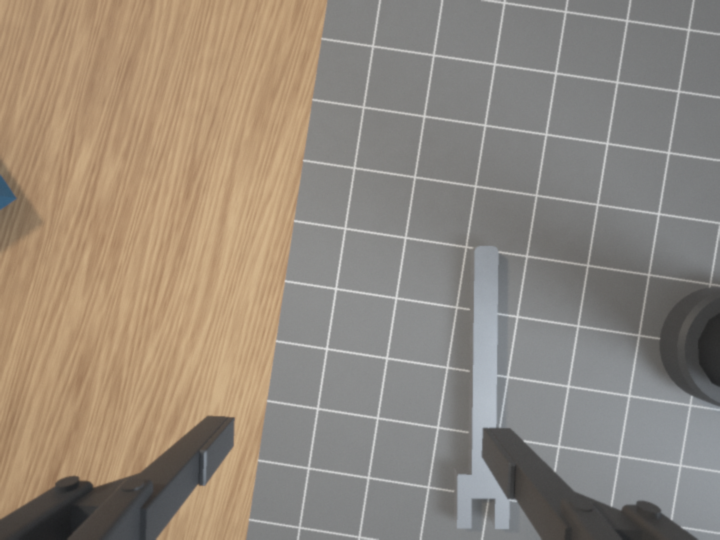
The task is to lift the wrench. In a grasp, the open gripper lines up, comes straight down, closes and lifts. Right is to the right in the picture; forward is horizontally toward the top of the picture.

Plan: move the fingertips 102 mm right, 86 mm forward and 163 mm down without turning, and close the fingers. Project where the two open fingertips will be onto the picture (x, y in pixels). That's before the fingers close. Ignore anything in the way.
(437, 229) and (551, 233)

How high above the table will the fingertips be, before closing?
5 mm

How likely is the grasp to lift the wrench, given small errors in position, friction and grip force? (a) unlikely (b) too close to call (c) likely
a

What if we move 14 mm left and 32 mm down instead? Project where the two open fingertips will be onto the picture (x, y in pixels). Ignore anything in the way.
(228, 399) and (427, 407)
